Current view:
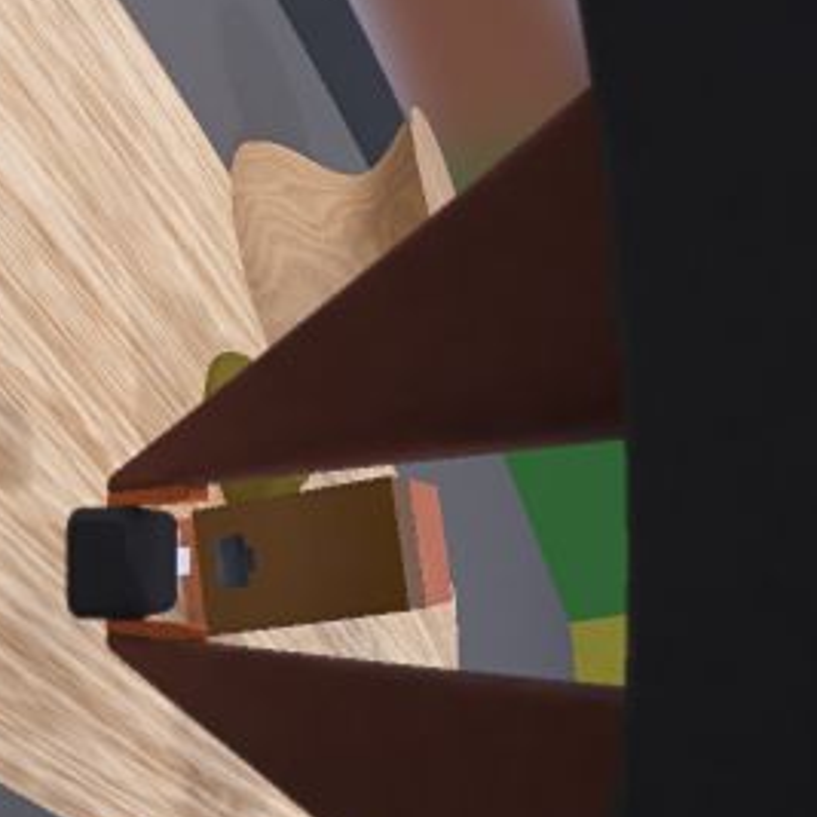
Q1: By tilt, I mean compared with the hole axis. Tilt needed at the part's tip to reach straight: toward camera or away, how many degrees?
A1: Toward, 12°

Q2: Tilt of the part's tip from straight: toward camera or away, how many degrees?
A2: Away, 12°

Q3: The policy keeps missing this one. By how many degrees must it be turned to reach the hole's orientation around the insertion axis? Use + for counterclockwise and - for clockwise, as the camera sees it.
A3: 8°

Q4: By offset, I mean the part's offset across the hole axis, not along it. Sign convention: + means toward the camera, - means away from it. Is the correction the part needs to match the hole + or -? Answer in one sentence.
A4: The correction is -.

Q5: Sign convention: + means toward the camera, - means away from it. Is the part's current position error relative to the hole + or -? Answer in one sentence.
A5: The error is +.
